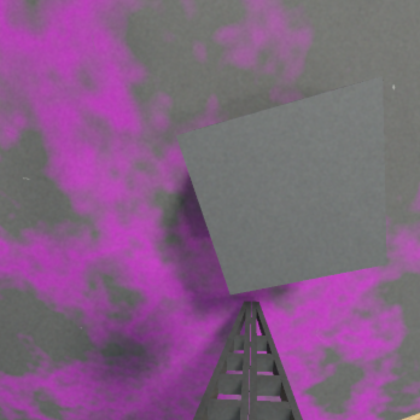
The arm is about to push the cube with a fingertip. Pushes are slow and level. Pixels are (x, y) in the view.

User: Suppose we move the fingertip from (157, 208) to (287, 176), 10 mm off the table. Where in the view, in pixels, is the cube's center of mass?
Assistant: (284, 185)

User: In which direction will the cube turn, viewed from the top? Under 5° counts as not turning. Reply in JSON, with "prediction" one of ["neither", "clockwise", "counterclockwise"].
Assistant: {"prediction": "neither"}
